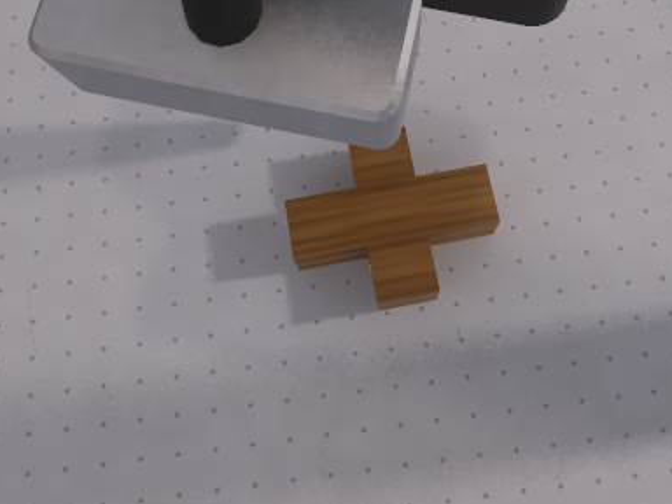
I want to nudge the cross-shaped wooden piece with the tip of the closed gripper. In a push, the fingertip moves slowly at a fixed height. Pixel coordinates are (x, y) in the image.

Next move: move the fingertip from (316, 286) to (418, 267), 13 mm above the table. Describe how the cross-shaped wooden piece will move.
It slides, and turns counterclockwise by about 30° (seen from above).
